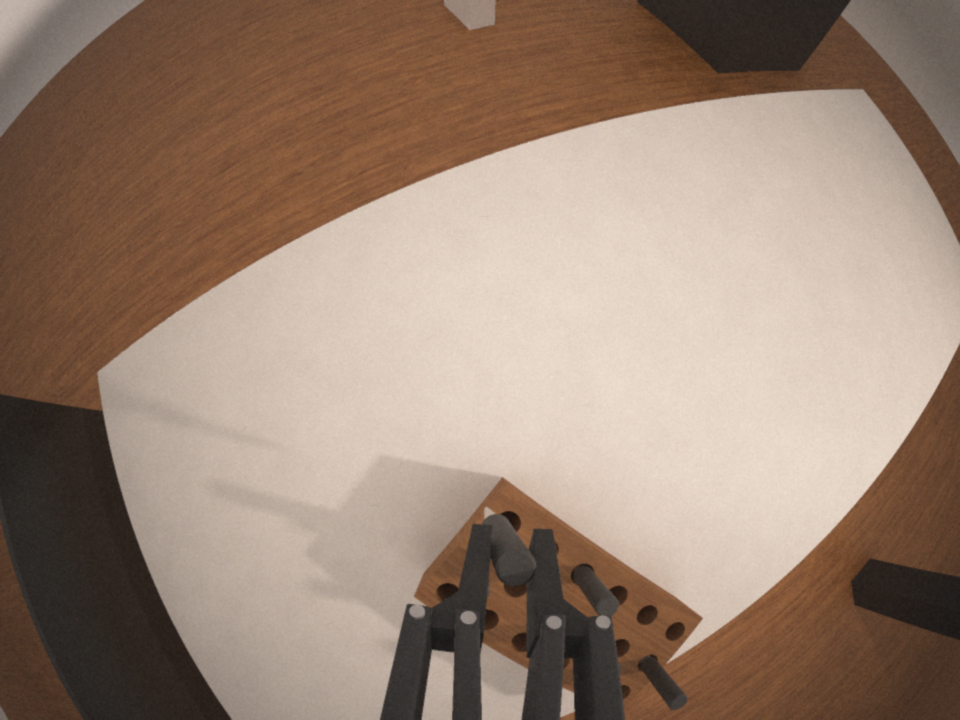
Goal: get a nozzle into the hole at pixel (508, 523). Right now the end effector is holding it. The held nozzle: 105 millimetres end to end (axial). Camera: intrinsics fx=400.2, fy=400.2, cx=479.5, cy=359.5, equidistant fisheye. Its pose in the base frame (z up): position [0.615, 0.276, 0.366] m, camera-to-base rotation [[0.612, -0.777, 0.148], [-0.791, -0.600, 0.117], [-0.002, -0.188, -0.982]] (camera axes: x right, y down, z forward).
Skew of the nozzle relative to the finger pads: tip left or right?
Left
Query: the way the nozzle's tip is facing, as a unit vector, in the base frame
[-0.04, 0.08, -1.00]
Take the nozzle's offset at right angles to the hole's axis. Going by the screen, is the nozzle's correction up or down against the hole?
The correction is down on the screen.
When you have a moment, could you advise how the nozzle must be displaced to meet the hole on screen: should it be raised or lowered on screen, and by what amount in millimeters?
Lowered, 16.1 mm
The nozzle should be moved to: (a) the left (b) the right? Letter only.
b
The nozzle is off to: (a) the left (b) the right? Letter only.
a
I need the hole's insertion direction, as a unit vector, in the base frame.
[0.00, 0.00, -1.00]
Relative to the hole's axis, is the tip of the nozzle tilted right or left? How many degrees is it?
Left, 5 degrees
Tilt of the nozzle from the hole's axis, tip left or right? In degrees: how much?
Left, 5 degrees
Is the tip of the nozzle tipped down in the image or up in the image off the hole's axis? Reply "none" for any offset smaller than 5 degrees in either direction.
none
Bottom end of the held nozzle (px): [486, 508]
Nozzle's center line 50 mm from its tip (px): [496, 529]
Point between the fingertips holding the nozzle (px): [510, 542]
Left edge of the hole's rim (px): [495, 523]
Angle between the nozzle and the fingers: 37 degrees
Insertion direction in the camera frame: [0.00, 0.19, 0.98]
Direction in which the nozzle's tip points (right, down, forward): [-0.08, 0.17, 0.98]
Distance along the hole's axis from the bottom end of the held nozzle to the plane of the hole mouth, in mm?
Hard to tell from nearly end-on: roughly 15 to 43 mm. A look from the side would settle it.
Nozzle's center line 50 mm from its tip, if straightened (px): [487, 527]
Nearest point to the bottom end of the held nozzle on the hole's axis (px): [511, 534]
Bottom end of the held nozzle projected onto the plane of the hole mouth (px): [485, 500]
